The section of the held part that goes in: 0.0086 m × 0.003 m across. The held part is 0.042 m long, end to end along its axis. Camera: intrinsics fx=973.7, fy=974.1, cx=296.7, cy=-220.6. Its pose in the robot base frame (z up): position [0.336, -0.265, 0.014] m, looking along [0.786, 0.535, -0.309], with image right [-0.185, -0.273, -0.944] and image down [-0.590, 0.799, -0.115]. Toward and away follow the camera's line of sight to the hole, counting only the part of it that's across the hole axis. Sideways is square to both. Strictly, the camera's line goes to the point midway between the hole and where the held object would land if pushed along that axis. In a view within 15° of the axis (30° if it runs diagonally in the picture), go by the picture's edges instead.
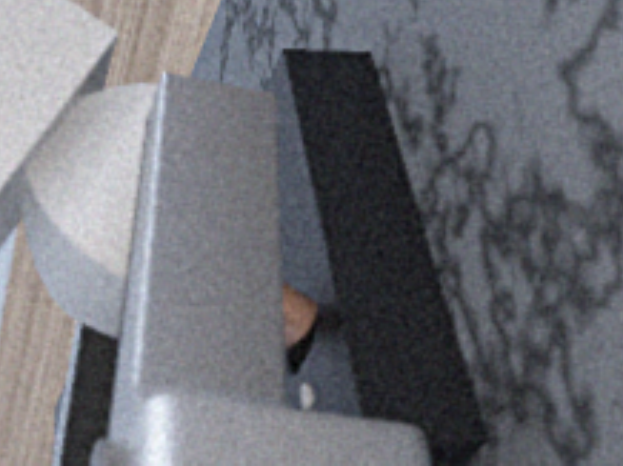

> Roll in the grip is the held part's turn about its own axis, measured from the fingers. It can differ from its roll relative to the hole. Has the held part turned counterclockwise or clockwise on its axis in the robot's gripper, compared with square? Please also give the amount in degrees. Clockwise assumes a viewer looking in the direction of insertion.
16 degrees clockwise
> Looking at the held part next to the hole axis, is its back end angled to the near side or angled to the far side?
Far side
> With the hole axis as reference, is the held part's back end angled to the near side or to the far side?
Far side
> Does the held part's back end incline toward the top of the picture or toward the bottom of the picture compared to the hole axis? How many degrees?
34 degrees up
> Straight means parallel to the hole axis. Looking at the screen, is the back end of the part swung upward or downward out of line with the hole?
upward
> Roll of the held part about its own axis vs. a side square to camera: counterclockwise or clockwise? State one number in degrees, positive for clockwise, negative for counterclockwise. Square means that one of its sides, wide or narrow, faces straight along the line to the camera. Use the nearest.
-16
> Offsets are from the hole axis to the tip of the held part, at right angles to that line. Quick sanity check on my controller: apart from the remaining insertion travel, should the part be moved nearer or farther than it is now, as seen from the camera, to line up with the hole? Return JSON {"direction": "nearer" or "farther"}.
{"direction": "farther"}
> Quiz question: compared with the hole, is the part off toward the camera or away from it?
Toward it
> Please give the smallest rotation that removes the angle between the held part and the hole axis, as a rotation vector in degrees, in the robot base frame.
[-6, -35, 0]
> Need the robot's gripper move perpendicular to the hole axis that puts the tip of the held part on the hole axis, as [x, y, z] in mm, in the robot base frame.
[1.5, 4.9, 0.0]
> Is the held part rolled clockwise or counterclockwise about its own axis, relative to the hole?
Clockwise
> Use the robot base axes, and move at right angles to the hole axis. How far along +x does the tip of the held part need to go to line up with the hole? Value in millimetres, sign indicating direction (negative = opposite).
2
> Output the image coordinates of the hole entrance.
(297, 335)
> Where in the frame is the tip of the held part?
(302, 327)
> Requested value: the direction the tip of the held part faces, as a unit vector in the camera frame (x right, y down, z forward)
[0.85, 0.50, -0.14]
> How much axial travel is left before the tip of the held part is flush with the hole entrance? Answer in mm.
1 mm
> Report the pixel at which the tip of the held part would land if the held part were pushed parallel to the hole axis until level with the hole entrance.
(315, 326)
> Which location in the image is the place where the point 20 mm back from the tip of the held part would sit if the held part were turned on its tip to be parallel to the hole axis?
(82, 340)
